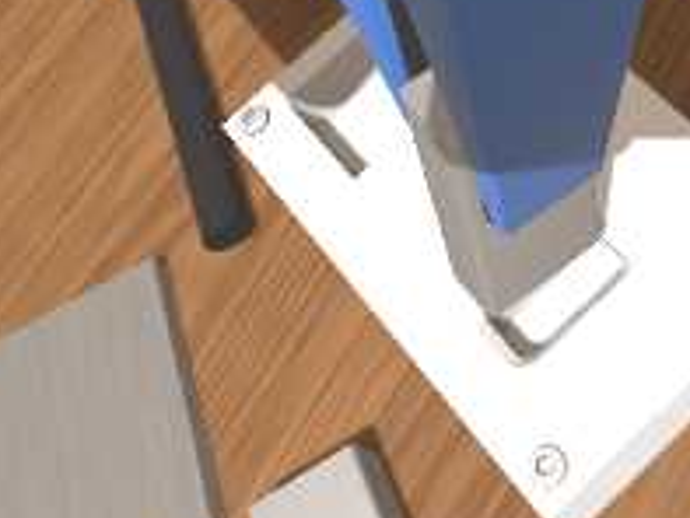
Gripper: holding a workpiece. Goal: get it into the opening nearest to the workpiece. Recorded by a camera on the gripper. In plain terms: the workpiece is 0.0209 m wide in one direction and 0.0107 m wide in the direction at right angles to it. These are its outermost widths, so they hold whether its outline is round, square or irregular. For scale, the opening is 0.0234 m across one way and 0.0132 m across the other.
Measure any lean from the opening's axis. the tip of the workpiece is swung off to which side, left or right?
left
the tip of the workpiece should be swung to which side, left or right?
right
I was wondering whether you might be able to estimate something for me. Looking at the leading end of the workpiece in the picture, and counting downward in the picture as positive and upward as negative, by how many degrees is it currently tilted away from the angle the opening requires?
+8°
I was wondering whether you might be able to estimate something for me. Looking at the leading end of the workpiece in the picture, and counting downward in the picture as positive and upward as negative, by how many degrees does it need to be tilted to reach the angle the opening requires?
-8°
